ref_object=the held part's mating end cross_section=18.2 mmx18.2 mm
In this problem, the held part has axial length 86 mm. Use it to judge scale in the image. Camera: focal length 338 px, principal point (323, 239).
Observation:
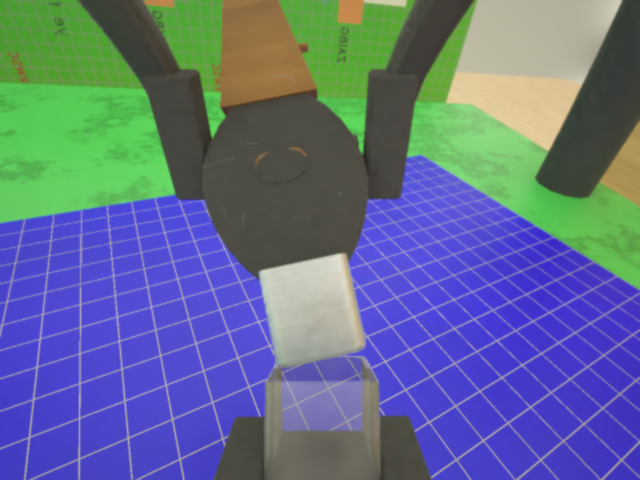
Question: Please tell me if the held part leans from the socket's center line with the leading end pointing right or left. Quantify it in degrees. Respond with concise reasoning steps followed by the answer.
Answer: Leading end at (322, 350)
50 mm back along its center line: (277, 132)
If it were straight, that would be at (321, 127)
The difference has a component of 44.2 px left
At about 4.32 px/mm, that's 44.2 / 4.32 = 10.2 mm
Its back end leans asin(10.2 / 50) = 12° that way, so its leading end points right
Answer: 12 degrees right
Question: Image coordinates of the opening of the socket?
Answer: (322, 367)
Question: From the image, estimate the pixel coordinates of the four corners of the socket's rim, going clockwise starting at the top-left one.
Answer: (283, 357), (360, 356), (372, 380), (272, 381)
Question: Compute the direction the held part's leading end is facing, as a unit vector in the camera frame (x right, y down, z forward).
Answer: [0.21, 0.97, -0.11]
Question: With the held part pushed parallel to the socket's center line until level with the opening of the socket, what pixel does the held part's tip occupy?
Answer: (322, 367)
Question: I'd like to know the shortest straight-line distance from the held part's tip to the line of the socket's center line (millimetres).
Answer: 0.0
